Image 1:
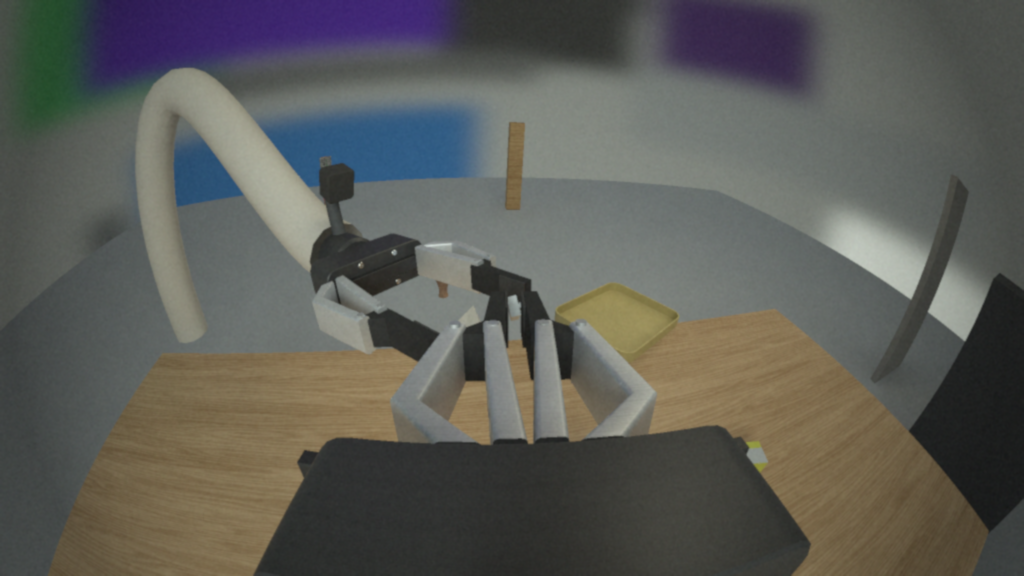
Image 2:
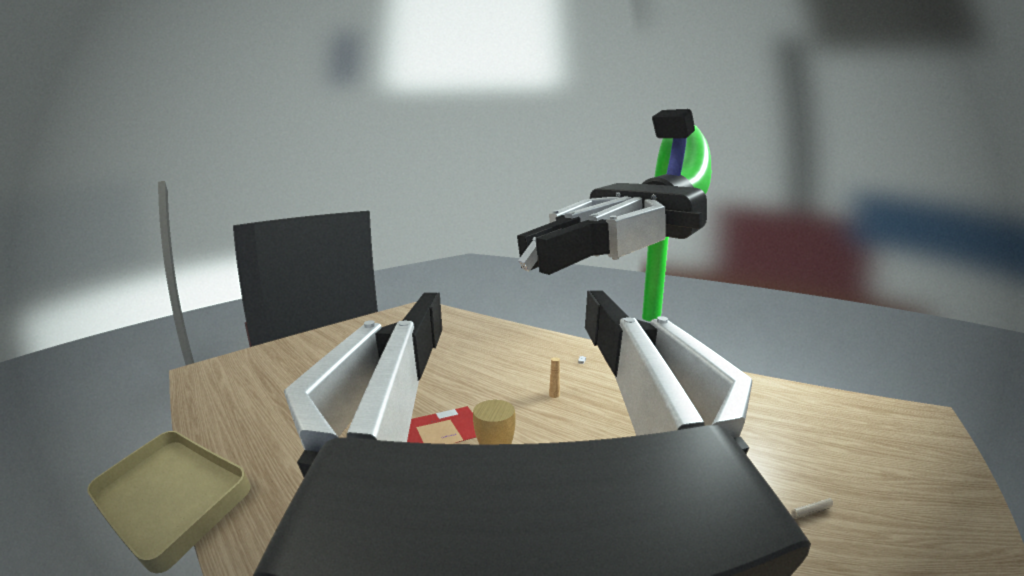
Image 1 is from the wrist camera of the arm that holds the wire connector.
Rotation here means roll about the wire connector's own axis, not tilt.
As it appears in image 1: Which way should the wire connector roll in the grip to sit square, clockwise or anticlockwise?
Clockwise
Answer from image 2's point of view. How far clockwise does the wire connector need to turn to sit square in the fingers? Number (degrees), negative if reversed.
-12.9
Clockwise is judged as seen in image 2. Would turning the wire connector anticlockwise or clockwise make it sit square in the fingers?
Anticlockwise
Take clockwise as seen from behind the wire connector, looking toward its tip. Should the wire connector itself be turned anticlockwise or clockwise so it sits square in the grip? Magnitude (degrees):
12.9° clockwise
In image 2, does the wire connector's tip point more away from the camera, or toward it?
Toward
